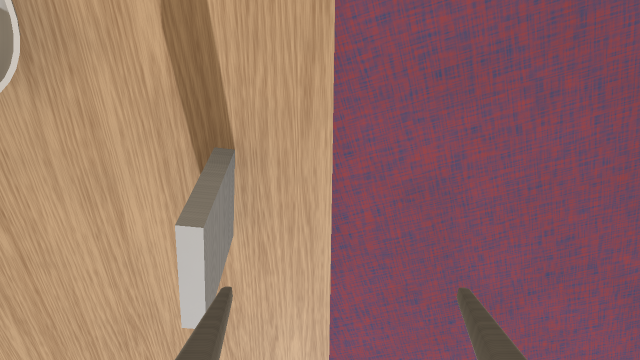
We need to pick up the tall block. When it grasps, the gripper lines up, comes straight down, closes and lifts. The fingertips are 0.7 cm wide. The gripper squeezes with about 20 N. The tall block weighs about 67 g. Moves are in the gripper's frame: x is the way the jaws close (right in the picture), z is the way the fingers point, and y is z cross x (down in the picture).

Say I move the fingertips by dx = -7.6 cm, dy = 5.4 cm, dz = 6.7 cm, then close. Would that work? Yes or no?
Yes

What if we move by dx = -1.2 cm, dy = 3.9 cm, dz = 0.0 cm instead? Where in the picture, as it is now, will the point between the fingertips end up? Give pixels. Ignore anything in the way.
(314, 359)

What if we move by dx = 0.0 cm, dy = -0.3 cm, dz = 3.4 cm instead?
(341, 230)
